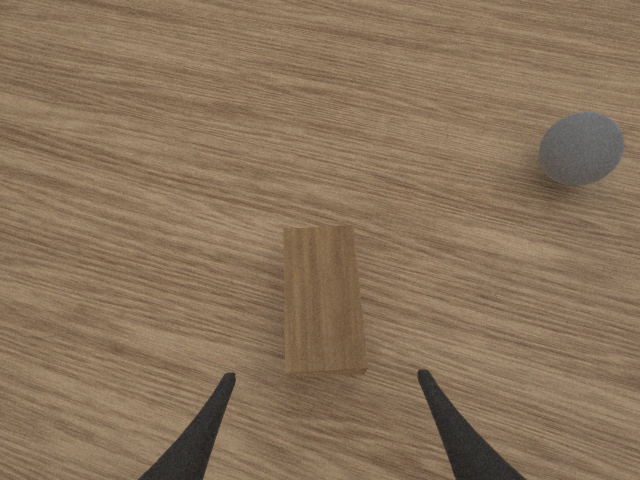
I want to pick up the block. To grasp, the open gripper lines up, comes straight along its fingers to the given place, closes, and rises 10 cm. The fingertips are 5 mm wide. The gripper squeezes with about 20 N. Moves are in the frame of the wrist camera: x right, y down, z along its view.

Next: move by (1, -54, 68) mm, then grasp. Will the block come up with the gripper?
No

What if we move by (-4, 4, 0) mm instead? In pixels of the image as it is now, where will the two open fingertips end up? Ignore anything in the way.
(223, 388) and (405, 385)

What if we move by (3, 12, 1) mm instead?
(244, 407) and (424, 404)
